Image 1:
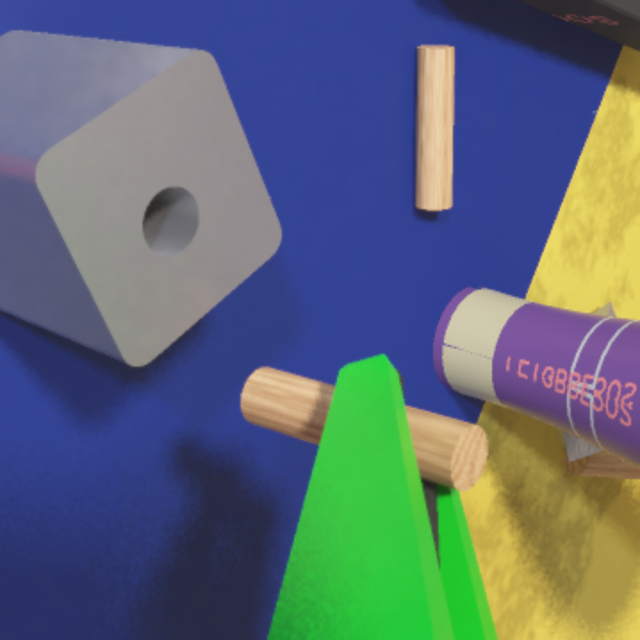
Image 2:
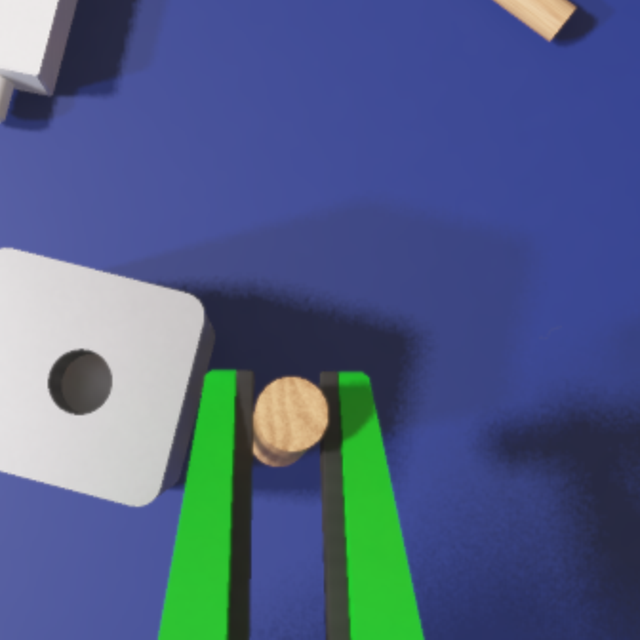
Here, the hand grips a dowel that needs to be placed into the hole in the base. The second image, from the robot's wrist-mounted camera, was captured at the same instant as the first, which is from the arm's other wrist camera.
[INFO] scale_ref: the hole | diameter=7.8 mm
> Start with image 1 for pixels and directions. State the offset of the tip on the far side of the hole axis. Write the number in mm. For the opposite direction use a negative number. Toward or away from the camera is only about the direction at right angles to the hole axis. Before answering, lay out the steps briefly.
Tip at (261, 395), hole at (171, 221)
Gap along the axis ≈ 3.2 mm
Pushed straight in, it lands at (243, 388)
Its miss has a component of 123.4 px farther from the camera
Scale that way ≈ 6.44 px/mm
Offset = 123.4 / 6.44 = 19.2 mm
=> +19.2
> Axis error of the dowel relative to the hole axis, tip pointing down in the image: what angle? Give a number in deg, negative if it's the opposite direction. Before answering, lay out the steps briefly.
Tip at (261, 395)
20 mm back along its center line: (395, 435)
If it were straight, that would be at (385, 445)
The difference has a component of 12.0 px up in the image
At about 9.55 px/mm, that's 12.0 / 9.55 = 1.3 mm
Its tail end leans asin(1.3 / 20) = 4° that way, so its tip points down in the image
=> +4
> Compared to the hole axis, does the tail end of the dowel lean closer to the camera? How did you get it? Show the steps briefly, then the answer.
Tip at (261, 395)
20 mm back along its center line: (395, 435)
If it were straight, that would be at (385, 445)
The difference has a component of 6.6 px farther from the camera
At about 5.72 px/mm, that's 6.6 / 5.72 = 1.2 mm
Its tail end leans asin(1.2 / 20) = 3° that way, so its tip points closer to the camera
=> No
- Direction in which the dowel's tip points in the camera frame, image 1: [-0.78, -0.09, 0.62]
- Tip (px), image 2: (278, 436)
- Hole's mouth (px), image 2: (80, 381)
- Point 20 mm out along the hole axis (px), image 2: (53, 375)
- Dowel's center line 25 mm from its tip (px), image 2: (289, 418)
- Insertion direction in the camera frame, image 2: [0.01, 0.23, 0.97]
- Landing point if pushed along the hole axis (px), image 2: (278, 436)
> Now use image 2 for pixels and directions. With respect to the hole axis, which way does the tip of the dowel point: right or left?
Left
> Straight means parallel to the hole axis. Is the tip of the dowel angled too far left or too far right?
Too far left
